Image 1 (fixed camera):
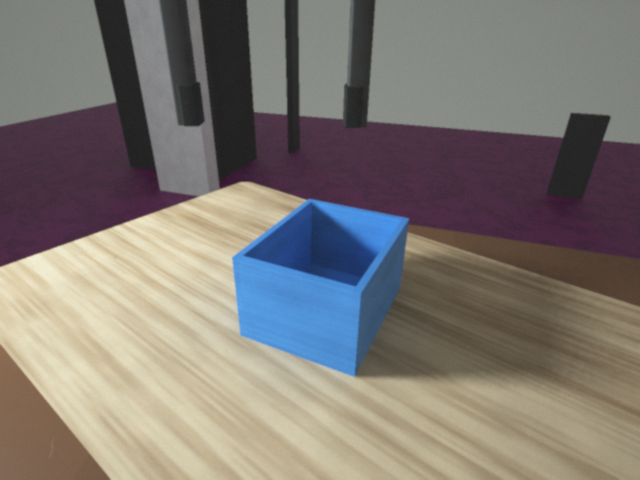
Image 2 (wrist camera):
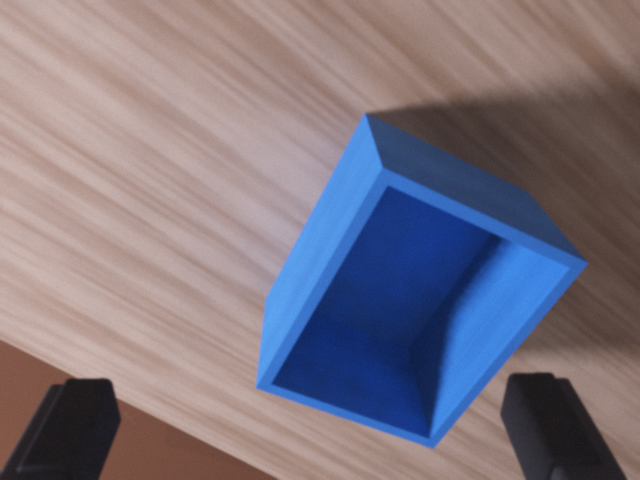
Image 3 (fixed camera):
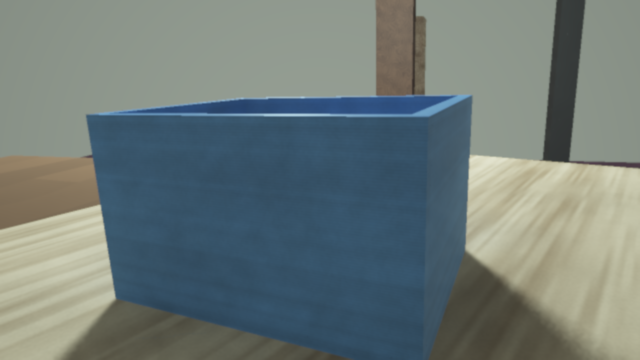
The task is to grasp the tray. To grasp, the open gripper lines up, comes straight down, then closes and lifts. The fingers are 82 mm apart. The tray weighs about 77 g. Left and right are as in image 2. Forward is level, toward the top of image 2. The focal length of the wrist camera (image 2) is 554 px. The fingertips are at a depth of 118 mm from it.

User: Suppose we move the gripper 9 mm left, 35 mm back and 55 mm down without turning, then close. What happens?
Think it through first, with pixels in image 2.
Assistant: Open fingertips: (160, 356) and (408, 353)
Their height above the table: 58 mm
Way in: clear.
Between the pads: nothing. They close 3 mm short of it.
Answer: The fingers miss it, and close on air.

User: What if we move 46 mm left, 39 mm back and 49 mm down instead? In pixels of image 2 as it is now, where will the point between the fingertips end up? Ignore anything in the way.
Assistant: (168, 378)

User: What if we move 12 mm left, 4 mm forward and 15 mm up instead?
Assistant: (247, 439)

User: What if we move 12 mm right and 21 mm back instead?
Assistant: (362, 464)

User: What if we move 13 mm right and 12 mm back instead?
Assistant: (372, 436)

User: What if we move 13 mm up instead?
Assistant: (312, 447)
